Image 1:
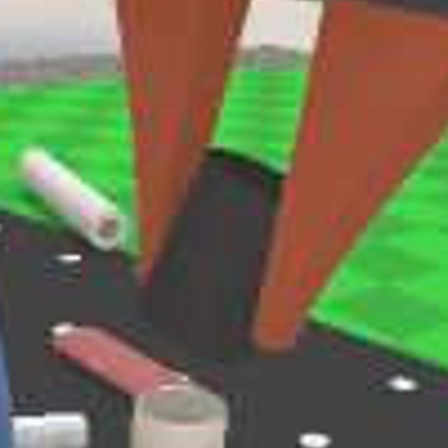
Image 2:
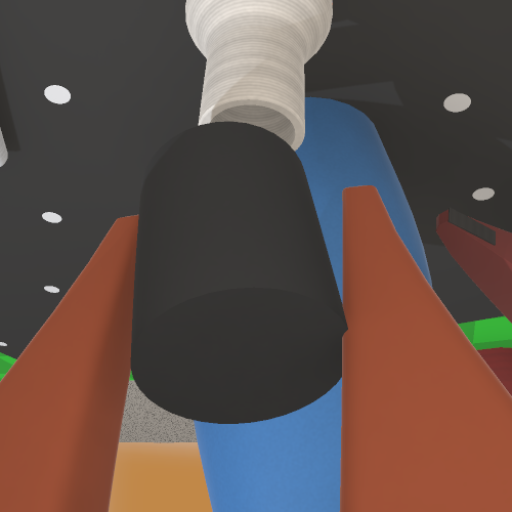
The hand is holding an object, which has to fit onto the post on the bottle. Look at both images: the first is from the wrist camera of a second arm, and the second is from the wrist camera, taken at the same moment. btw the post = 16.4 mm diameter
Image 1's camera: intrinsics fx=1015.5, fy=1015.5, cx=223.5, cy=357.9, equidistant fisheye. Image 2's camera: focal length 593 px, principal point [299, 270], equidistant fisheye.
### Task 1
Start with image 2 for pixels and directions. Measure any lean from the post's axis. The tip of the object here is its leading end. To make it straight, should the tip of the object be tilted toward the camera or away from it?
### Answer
The tip should be tilted 20° toward the camera.
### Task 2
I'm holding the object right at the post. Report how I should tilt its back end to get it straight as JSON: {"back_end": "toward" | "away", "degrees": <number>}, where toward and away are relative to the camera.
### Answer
{"back_end": "away", "degrees": 20}
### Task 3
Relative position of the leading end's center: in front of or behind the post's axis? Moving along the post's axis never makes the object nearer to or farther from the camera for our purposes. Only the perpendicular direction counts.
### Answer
In front
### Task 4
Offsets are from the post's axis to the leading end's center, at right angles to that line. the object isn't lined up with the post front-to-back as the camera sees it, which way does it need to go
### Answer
back, away from the camera
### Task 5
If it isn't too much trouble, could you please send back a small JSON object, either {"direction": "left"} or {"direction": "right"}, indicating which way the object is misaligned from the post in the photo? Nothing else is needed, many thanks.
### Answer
{"direction": "left"}
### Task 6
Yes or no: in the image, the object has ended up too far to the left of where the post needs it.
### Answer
Yes
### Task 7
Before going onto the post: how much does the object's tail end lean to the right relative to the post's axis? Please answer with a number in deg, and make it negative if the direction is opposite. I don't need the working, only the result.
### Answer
+6
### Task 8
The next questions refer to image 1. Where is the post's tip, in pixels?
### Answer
[180, 404]
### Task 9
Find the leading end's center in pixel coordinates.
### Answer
[195, 327]
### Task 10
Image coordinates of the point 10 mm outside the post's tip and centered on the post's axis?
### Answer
[183, 353]
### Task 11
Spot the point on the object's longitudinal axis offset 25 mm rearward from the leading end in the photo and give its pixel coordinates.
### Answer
[258, 202]
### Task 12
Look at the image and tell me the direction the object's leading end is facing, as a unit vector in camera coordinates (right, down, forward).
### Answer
[-0.43, 0.82, 0.37]
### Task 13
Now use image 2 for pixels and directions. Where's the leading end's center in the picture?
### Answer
[224, 192]
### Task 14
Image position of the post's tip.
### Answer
[251, 134]
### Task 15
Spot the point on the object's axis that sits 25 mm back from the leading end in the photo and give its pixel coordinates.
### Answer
[239, 333]
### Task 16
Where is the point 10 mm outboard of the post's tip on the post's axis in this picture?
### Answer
[248, 188]
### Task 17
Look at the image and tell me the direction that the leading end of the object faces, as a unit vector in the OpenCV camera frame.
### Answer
[-0.15, -0.69, 0.70]
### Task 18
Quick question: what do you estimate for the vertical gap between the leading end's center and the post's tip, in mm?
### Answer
13.0 mm
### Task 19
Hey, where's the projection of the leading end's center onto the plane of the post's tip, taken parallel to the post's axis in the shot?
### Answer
[229, 120]
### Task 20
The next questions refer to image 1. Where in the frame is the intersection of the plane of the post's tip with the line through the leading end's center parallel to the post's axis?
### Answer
[190, 394]
